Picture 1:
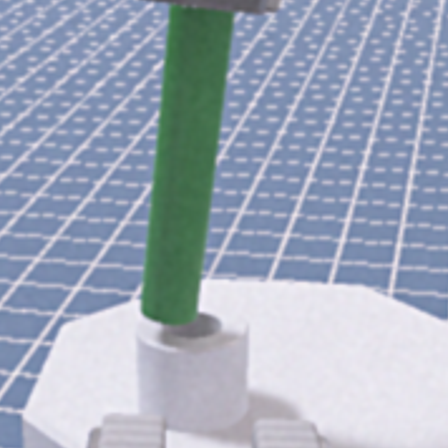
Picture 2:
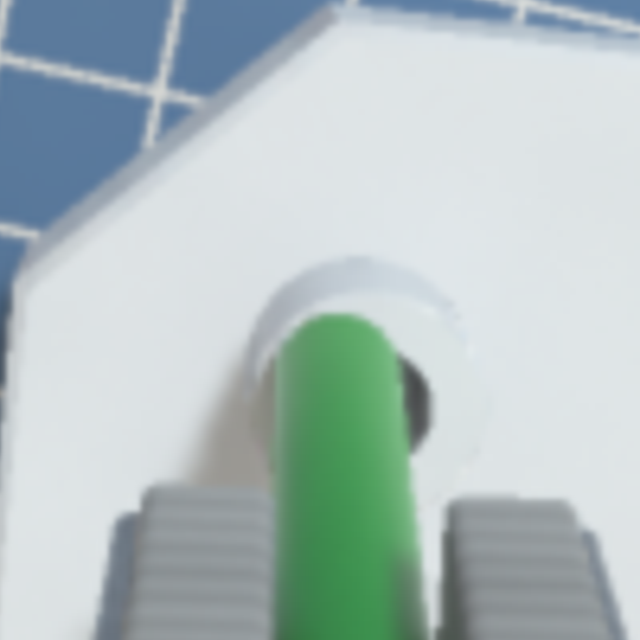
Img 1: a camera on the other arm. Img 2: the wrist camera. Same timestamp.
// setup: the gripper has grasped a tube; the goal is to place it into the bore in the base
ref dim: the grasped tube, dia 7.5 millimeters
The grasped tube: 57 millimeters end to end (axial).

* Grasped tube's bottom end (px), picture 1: (168, 311)
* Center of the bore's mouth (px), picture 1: (192, 324)
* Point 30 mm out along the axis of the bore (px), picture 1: (192, 97)
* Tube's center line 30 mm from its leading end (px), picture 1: (194, 82)
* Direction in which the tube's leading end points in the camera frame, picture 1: [-0.12, 0.86, 0.49]
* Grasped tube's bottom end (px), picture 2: (337, 372)
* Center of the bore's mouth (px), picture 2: (369, 409)
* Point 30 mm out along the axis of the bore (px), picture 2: (408, 546)
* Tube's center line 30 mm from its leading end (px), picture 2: (346, 567)
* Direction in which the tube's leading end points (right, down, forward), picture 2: [-0.03, -0.32, 0.95]
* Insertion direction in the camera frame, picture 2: [-0.07, -0.22, 0.97]
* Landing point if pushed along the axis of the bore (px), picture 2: (334, 361)
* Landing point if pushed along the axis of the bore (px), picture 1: (168, 332)
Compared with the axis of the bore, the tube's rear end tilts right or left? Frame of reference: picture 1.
Right
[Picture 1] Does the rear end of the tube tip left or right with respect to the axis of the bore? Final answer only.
Right
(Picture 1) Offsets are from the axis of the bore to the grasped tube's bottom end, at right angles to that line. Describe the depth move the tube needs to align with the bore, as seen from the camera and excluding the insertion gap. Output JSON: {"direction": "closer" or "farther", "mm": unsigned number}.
{"direction": "farther", "mm": 2.2}
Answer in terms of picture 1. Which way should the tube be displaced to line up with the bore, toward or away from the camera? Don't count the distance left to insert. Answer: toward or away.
away
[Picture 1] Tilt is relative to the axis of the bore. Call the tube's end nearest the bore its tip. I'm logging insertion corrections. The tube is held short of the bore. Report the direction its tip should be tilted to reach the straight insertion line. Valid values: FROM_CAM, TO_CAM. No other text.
TO_CAM
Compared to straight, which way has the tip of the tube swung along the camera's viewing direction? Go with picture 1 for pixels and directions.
Away from the camera
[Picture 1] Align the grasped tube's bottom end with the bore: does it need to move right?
Yes
